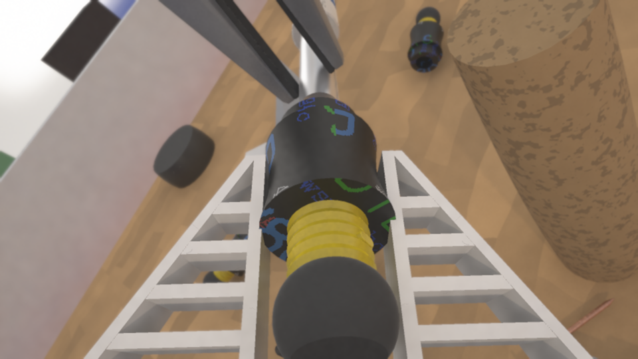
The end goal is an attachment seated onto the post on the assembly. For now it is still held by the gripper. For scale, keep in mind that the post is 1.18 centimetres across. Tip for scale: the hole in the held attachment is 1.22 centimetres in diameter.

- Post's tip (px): (319, 110)
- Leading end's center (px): (319, 132)
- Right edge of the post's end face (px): (340, 109)
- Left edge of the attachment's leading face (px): (278, 135)
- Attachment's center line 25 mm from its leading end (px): (325, 205)
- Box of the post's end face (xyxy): [298, 92, 340, 128]
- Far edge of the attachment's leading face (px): (321, 163)
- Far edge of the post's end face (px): (320, 128)
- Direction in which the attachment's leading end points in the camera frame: [-0.05, -0.67, 0.74]
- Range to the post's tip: 11.3 cm
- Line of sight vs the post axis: 32°
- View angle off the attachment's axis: 35°
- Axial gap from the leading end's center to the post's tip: 15.9 mm
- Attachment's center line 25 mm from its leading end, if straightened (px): (322, 205)
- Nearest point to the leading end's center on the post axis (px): (321, 144)
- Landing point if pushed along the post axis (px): (318, 99)

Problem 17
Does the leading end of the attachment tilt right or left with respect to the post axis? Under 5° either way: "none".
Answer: none

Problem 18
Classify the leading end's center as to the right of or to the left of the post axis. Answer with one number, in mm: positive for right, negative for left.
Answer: -0.3

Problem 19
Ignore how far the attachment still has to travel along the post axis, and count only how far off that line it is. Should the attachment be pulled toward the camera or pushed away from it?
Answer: pushed
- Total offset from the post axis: 3.7 mm
